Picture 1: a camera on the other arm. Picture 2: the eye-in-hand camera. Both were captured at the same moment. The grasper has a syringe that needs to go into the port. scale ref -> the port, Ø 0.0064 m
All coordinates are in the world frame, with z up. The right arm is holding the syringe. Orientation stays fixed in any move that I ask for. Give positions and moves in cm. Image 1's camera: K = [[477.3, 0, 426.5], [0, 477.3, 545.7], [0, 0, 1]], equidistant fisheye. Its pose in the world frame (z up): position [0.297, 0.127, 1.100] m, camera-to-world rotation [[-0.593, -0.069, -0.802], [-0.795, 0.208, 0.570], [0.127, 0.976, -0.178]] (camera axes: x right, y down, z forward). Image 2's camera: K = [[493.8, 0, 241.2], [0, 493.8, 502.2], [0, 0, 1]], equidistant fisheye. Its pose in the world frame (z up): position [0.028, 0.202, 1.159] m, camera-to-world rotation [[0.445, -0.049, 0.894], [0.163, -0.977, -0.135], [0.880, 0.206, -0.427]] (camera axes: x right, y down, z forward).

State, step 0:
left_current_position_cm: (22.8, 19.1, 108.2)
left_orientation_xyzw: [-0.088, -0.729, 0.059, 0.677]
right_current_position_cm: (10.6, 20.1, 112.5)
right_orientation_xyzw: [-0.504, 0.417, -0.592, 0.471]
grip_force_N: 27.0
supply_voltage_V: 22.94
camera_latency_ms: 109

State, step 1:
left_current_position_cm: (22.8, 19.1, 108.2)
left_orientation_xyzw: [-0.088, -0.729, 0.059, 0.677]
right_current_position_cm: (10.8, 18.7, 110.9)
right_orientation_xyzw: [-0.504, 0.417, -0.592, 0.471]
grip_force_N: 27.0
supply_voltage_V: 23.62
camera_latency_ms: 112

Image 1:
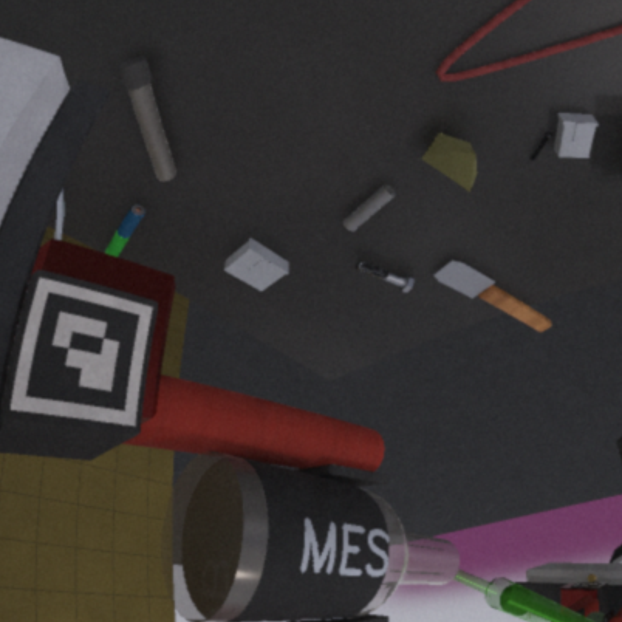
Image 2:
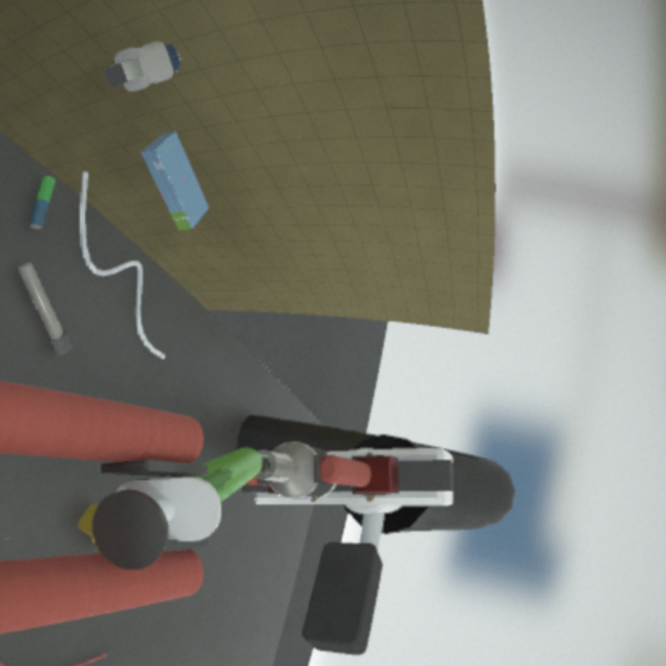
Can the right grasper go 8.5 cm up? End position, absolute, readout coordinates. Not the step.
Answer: (10.8, 18.7, 119.4)

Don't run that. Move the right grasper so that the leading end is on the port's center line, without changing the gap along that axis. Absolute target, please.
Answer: (10.8, 18.4, 110.7)
